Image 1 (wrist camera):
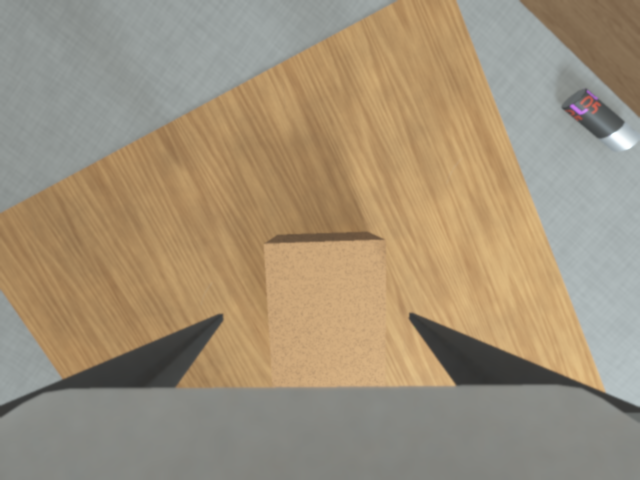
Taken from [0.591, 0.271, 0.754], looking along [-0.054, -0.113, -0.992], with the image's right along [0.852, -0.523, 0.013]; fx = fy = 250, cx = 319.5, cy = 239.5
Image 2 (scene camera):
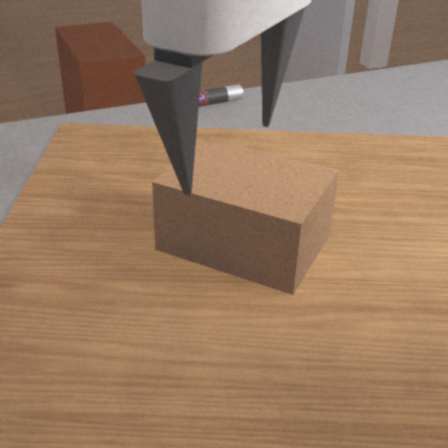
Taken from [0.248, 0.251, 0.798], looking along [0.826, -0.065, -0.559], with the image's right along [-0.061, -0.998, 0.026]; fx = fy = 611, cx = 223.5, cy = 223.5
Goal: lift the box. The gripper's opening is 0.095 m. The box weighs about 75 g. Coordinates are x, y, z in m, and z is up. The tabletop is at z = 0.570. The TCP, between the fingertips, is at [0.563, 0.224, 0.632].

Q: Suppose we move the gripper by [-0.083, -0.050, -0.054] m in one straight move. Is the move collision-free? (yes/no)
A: no
